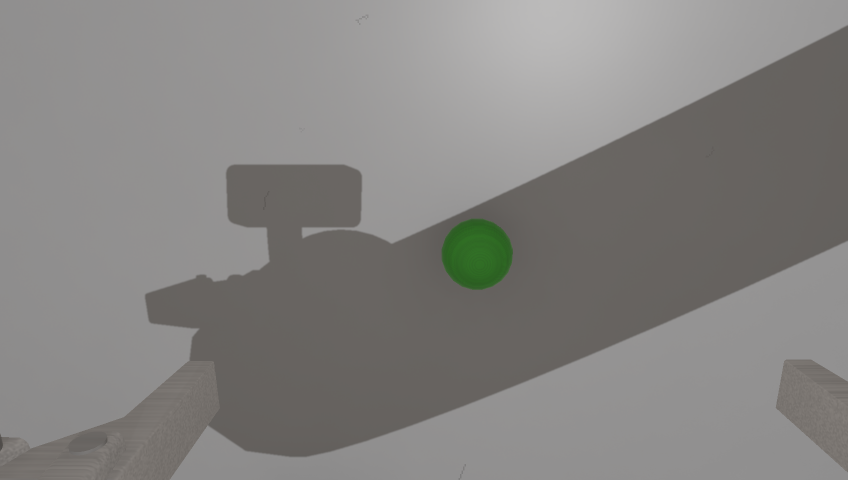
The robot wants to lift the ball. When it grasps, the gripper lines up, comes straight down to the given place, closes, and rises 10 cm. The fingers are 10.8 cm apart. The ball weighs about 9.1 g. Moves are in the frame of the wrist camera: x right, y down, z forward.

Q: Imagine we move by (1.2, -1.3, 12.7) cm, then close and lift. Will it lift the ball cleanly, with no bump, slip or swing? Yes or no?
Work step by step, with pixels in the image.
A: Open fingertips: (358, 274) and (608, 273)
Their height above the table: 1.7 cm
Way in: clear.
The fingers overlap it by 1.3 cm from their tips.
Width at the pads: 2.8 cm
Once gripped, the pads press on it about 20° from head-on.
Weight: about 9.1 g
Center of mass: (476, 254), 0.8 cm horizontally from the middle of where it's gripped
The pads can hold that.
Answer: Yes

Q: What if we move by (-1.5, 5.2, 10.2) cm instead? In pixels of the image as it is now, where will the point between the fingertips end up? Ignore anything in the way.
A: (421, 446)

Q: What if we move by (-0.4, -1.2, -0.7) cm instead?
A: (477, 331)

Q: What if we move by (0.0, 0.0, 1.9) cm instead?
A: (484, 362)
